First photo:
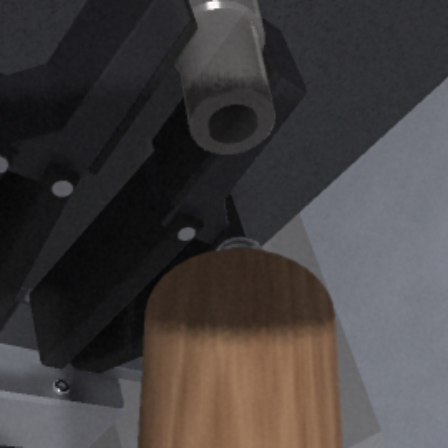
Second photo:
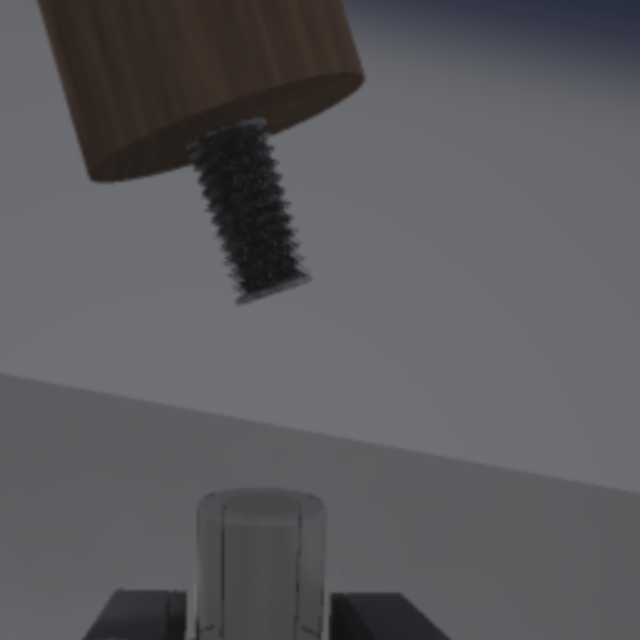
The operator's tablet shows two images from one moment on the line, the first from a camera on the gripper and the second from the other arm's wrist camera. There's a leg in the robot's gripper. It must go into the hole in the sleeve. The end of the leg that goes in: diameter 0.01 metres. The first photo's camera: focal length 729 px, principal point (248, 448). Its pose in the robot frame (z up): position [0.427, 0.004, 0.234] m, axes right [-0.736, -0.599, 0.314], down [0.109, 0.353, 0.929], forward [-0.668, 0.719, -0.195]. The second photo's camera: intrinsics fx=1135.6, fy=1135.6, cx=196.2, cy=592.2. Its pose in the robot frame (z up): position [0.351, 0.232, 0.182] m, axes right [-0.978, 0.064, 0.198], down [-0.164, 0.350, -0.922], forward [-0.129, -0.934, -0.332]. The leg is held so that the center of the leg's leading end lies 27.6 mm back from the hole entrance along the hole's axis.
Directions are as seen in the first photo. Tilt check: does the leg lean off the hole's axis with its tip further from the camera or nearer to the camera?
further
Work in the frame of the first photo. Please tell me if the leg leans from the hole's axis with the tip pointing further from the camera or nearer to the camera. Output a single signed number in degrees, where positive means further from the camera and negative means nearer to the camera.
19.1
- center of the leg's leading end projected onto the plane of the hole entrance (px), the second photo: (268, 515)
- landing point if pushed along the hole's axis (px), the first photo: (218, 142)
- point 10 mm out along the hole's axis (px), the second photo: (263, 429)
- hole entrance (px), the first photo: (232, 124)
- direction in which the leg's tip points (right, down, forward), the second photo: [0.31, 0.93, 0.20]
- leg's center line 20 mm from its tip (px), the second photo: (223, 124)
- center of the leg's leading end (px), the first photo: (240, 256)
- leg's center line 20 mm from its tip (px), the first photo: (240, 329)
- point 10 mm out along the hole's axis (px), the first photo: (240, 165)
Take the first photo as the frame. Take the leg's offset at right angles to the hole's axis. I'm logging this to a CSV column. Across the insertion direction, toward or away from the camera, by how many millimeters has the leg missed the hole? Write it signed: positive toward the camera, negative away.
-4
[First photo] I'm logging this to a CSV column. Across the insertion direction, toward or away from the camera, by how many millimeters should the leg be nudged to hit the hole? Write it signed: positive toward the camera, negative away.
4
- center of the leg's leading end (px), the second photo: (274, 293)
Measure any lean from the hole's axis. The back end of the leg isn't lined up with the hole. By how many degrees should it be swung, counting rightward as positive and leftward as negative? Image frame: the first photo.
+6.5°
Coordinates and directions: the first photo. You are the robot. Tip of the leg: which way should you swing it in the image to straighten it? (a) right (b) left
b
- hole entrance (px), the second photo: (262, 504)
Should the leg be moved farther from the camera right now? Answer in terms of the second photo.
Yes
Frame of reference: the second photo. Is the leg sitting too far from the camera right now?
No
